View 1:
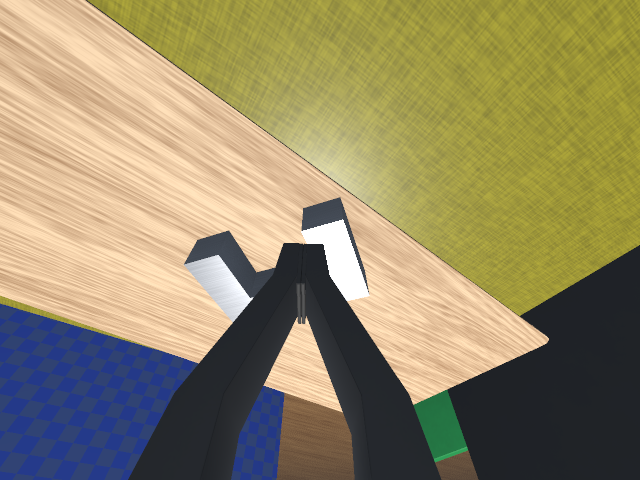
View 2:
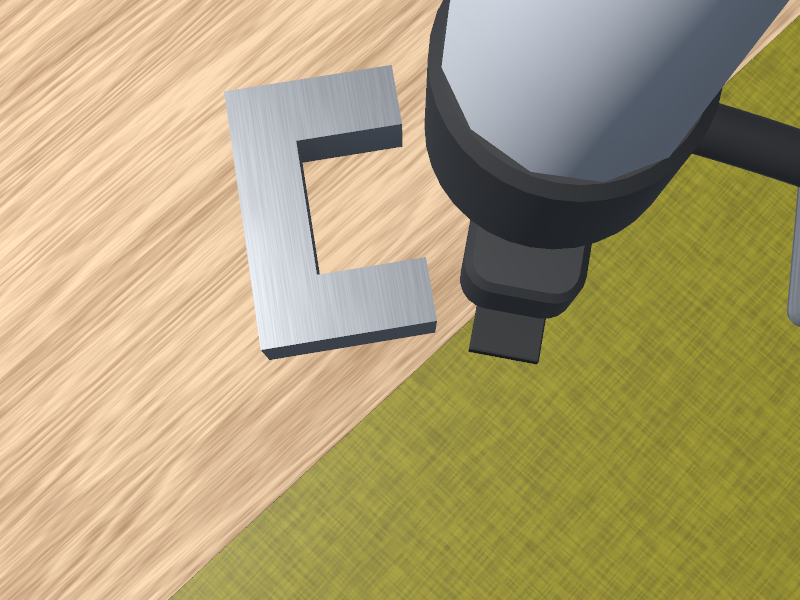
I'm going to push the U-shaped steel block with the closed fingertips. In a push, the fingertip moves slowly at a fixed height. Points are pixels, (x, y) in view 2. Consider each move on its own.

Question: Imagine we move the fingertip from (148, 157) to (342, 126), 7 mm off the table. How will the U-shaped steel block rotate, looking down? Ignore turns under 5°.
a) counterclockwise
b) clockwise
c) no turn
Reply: b

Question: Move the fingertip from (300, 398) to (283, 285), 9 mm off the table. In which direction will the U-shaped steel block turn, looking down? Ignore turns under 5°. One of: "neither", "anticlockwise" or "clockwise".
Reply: clockwise

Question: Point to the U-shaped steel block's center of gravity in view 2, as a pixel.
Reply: (315, 215)

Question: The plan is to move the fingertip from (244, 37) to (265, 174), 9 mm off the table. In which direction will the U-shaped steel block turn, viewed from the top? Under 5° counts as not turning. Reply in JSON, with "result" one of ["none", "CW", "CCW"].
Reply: {"result": "CCW"}

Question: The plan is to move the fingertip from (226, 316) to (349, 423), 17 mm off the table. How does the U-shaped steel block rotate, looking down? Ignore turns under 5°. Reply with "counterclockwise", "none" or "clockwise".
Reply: counterclockwise

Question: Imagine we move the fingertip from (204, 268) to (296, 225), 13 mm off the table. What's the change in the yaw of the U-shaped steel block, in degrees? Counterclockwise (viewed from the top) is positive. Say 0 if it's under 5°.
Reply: 0

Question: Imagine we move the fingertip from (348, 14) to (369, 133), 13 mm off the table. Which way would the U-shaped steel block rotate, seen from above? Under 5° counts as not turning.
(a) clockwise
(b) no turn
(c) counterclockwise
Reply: a

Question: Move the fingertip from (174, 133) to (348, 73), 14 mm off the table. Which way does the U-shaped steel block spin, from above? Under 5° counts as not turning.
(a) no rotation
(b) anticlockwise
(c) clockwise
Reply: c

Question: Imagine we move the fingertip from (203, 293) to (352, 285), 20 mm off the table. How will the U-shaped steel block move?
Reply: It slides, and turns counterclockwise by about 35° (seen from above).

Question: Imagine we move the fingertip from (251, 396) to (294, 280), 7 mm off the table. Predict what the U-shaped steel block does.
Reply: It slides along with almost no turn.
